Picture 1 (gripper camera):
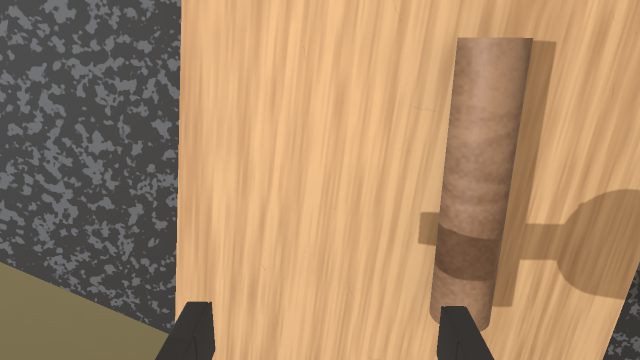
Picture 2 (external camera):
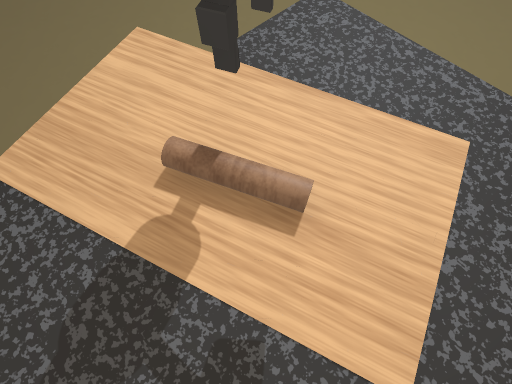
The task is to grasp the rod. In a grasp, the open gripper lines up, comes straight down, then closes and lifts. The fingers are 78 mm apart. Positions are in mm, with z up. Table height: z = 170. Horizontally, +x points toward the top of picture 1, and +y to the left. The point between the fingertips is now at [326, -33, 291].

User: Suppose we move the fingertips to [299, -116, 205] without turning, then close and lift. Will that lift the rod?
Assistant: No

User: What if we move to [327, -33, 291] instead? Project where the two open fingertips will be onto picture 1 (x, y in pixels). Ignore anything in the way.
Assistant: [213, 323] and [438, 327]
